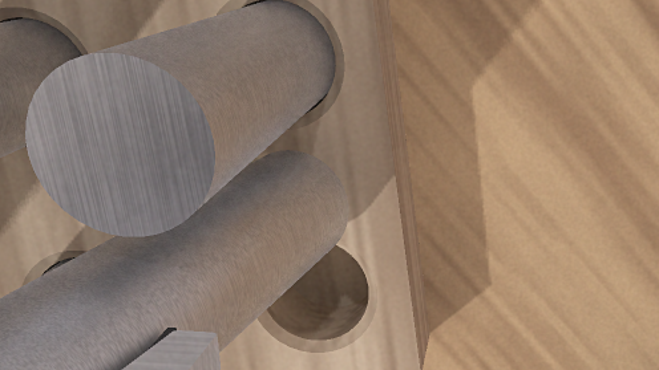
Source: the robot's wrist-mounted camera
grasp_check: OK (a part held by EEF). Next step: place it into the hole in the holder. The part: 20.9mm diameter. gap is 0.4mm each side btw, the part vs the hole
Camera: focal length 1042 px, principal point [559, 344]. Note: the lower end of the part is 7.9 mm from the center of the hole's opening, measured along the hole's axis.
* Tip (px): [294, 205]
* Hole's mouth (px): [313, 294]
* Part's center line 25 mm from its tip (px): [244, 241]
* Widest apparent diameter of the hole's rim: 110 px
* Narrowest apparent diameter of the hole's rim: 99 px
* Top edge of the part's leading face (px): [289, 150]
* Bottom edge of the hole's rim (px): [317, 343]
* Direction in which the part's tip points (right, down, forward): [0.09, -0.36, 0.93]
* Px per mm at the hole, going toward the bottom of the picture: 4.7
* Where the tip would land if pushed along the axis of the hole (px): [302, 195]

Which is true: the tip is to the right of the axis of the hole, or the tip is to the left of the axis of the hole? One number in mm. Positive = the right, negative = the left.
-0.4

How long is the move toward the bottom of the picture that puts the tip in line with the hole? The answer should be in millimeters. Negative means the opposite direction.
20.3

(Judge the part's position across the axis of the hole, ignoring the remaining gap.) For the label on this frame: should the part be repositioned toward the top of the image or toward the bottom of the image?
Bottom

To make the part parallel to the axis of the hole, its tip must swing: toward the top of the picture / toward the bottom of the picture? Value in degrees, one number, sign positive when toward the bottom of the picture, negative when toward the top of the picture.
-0.8

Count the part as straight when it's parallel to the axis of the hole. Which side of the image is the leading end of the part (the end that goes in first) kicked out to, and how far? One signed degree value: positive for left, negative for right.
-7.5°

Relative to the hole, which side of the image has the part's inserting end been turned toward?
Right
